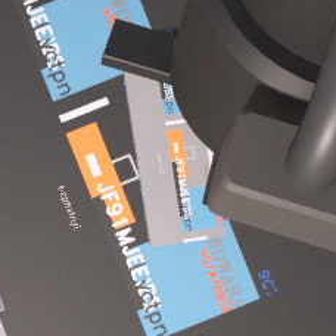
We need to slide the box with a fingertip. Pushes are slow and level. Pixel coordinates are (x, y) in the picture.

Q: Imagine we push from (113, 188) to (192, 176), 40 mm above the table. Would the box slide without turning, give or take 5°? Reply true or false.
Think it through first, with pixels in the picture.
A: In the picture, it goes mostly right.
The center of mass is at (172, 153).
The push's line passes below the center of mass.
Pushing right, below the center of mass, turns it counterclockwise.
Answer: false
